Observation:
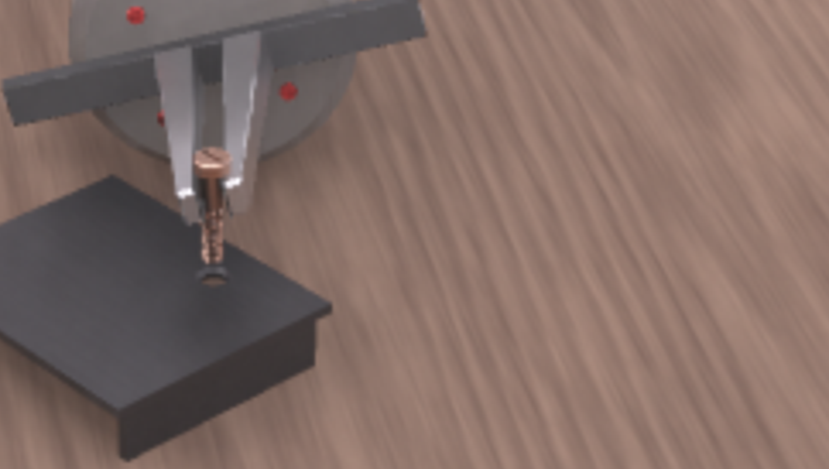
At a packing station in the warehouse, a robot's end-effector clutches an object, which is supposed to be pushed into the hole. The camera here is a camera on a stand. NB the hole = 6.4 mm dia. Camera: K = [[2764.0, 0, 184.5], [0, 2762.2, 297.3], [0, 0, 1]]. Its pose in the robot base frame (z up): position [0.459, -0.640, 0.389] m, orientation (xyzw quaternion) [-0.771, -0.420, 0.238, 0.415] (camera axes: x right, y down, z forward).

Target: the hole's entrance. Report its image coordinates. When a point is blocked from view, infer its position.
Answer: (213, 276)

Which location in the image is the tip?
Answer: (213, 258)

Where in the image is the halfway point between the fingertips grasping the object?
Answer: (213, 204)

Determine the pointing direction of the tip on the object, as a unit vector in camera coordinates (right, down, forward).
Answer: [0.02, 0.84, 0.54]

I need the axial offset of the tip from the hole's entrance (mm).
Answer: 5.9 mm

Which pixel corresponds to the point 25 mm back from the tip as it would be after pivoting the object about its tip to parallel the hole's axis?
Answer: (212, 171)

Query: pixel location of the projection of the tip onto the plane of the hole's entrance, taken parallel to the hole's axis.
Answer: (213, 278)

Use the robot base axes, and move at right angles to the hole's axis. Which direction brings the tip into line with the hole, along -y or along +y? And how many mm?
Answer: +y, 0.6 mm

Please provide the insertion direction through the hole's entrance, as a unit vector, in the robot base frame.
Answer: [0.00, 0.00, -1.00]
